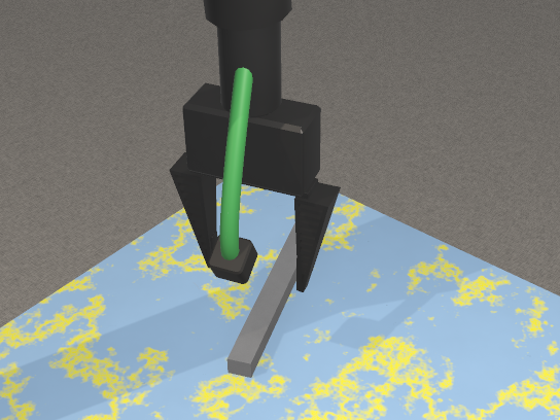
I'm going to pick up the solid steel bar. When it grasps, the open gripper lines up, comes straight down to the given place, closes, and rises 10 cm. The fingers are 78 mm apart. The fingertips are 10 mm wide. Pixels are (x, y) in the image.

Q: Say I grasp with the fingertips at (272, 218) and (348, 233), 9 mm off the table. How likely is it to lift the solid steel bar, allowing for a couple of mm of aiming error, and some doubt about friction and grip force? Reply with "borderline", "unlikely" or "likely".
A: unlikely
